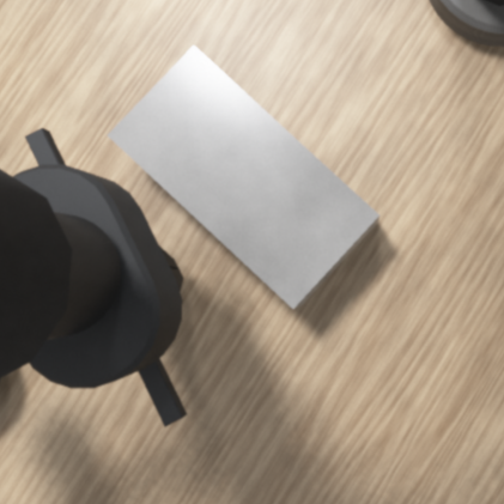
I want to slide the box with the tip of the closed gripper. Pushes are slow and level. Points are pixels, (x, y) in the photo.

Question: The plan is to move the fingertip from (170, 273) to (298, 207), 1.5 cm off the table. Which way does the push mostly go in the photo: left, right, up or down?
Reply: right

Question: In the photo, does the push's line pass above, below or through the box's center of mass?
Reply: Below it

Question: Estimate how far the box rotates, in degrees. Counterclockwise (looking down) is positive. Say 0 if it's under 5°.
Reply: 34
